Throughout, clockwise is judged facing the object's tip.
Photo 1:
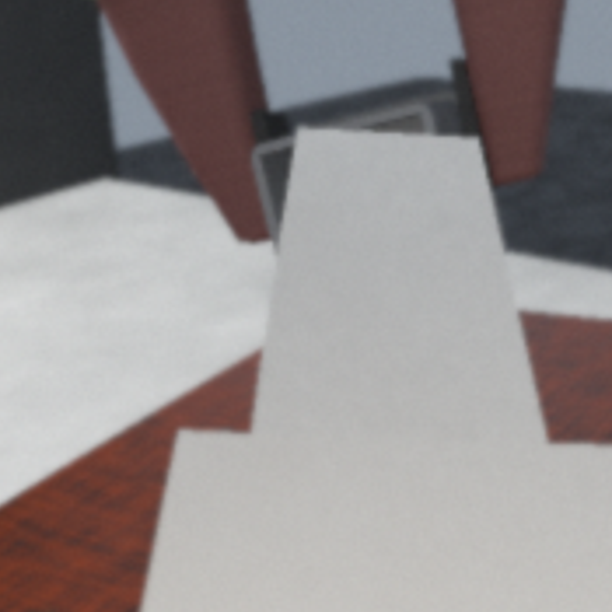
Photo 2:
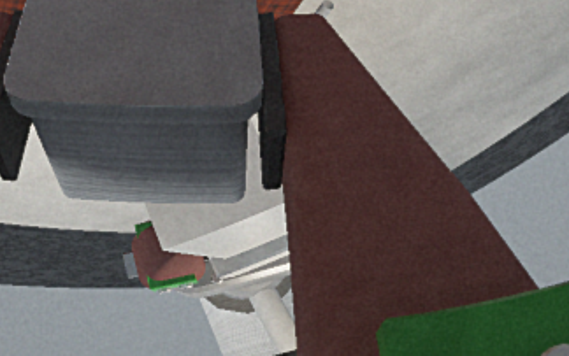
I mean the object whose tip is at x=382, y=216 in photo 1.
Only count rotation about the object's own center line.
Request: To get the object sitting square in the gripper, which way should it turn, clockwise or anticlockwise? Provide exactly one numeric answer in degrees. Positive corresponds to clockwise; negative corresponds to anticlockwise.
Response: 7
